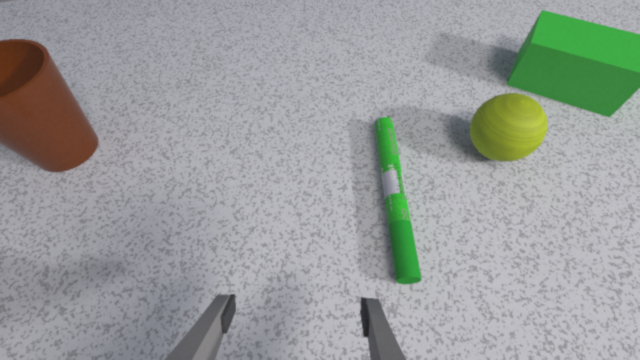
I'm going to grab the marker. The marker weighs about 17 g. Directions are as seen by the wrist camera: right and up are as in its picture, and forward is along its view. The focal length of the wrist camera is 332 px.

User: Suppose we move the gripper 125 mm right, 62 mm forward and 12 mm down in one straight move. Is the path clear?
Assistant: Yes.

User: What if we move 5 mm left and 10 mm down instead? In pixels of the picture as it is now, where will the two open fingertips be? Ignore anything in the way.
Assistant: (222, 327) and (347, 330)

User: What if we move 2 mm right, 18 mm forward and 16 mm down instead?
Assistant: (250, 322) and (360, 325)

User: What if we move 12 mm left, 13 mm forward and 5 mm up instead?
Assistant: (217, 279) and (330, 281)

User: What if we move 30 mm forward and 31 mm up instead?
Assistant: (251, 218) and (353, 220)
